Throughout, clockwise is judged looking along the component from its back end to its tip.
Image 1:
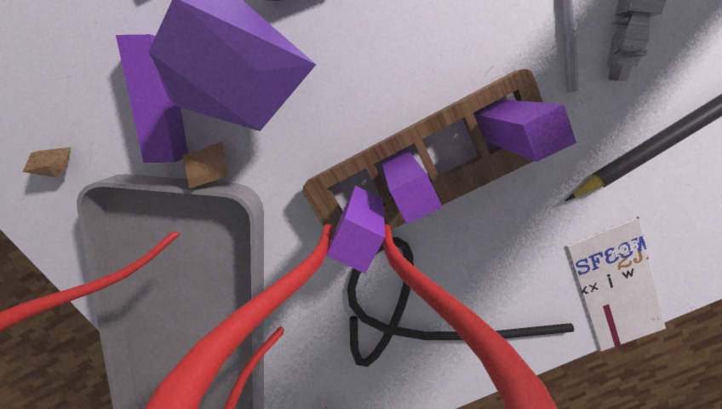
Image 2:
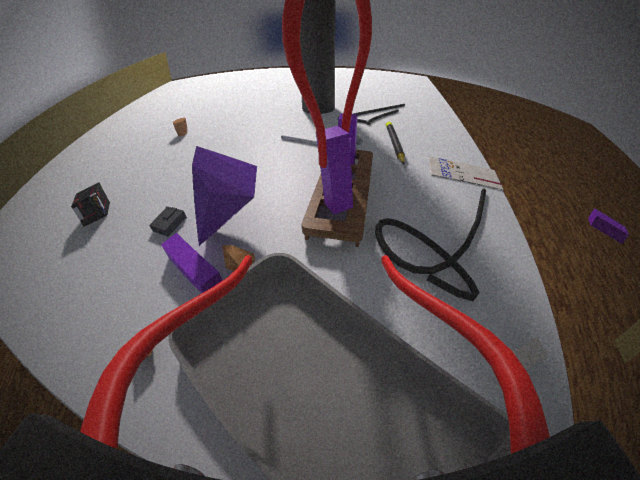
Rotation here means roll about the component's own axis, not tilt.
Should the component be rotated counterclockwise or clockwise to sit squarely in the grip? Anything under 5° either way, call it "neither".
Counterclockwise

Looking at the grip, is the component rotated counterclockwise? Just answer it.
No

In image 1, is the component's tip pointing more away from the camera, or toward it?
Away
